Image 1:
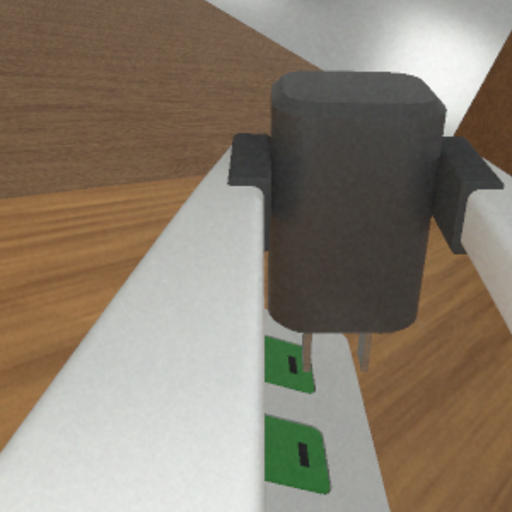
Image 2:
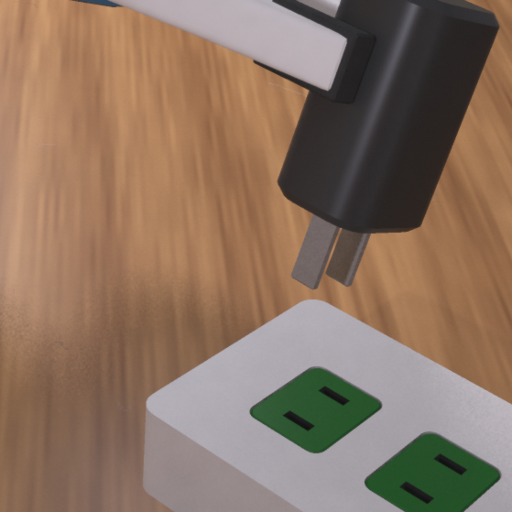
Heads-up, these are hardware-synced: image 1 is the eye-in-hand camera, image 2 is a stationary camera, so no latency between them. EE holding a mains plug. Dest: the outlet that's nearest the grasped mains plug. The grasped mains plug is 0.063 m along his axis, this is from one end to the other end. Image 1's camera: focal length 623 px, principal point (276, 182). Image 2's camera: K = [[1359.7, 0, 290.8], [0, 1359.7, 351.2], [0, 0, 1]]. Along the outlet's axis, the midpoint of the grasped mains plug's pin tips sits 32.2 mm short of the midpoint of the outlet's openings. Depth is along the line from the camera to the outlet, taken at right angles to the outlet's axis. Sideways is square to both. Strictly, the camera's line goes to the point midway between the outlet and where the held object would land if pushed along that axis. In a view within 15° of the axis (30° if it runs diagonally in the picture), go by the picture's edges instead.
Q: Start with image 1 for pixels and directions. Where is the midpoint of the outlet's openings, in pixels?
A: (280, 448)
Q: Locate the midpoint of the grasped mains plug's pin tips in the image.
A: (334, 363)
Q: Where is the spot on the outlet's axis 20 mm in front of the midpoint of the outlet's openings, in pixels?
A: (312, 390)
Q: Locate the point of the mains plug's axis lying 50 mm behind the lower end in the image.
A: (350, 154)
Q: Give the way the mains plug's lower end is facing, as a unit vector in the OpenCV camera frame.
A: [-0.02, 0.91, 0.41]
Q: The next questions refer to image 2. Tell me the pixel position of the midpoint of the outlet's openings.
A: (316, 408)
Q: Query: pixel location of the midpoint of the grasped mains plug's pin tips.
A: (320, 282)
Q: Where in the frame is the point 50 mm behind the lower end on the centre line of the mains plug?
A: (405, 56)
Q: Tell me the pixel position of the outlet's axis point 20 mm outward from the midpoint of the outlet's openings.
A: (326, 336)
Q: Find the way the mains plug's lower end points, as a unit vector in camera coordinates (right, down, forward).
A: [-0.33, 0.88, 0.34]
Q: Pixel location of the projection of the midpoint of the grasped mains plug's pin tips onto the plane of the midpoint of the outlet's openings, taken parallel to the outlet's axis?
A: (305, 399)
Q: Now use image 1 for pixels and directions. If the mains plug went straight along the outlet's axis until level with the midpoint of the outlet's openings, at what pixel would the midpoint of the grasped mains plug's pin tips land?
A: (279, 460)
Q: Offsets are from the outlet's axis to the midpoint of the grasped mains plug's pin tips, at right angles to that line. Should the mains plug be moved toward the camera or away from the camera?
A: away from the camera
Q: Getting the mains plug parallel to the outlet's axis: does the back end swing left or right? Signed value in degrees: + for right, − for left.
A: 18.9
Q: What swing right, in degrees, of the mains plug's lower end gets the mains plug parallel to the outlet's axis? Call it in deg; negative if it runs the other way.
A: -18.9
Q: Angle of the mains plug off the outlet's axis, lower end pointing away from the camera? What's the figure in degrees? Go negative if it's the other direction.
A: 8.7
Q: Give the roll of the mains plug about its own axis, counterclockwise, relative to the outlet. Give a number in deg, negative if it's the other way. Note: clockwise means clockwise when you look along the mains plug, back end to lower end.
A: -2.5
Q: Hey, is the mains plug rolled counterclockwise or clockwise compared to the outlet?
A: Clockwise
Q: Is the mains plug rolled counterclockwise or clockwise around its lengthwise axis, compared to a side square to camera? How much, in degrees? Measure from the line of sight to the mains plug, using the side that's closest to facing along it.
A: Counterclockwise, 9.0 degrees
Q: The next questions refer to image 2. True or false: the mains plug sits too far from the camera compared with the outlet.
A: True
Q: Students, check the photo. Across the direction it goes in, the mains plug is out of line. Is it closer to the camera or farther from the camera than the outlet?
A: Farther
